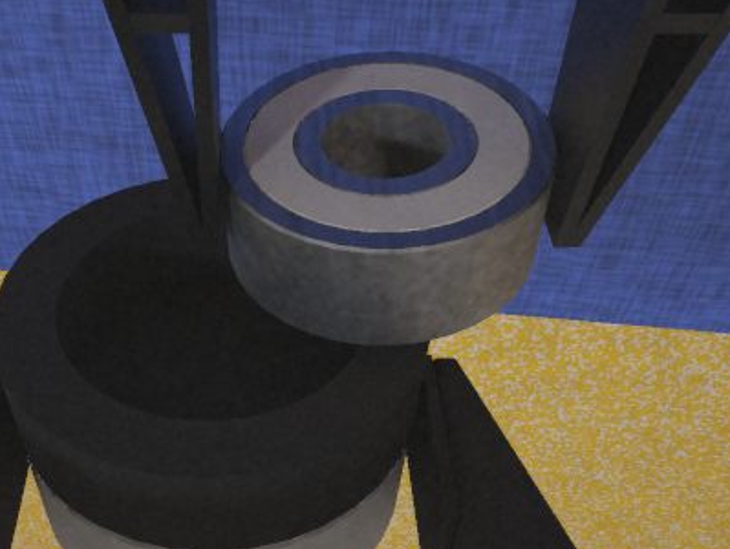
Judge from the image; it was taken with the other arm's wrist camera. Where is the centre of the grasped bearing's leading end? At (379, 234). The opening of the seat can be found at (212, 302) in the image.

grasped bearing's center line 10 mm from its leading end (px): (383, 157)
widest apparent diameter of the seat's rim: 313 px
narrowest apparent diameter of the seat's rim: 212 px
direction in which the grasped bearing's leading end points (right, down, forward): [0.06, 0.60, 0.80]
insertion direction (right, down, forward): [0.00, 0.63, 0.78]
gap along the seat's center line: 4.7 mm
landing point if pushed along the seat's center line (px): (375, 267)
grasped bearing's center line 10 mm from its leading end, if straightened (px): (389, 155)
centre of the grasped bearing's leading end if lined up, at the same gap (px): (210, 269)
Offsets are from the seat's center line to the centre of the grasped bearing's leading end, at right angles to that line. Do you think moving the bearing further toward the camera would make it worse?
No
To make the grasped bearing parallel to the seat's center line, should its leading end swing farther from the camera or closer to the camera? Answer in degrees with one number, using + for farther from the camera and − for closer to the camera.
-2
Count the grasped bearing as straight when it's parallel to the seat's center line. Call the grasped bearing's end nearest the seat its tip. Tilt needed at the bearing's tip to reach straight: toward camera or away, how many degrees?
Toward, 2°
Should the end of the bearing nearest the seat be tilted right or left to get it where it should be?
left
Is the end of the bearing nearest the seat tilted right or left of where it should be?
right
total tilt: 4°
